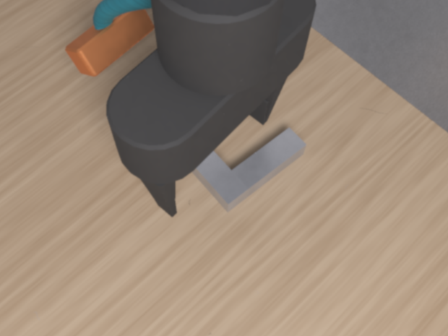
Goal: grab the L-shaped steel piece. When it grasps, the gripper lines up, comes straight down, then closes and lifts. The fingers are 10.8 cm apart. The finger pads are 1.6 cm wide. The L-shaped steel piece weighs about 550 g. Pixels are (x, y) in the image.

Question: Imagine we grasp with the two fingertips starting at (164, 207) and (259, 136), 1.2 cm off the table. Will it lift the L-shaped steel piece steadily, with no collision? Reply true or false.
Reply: true
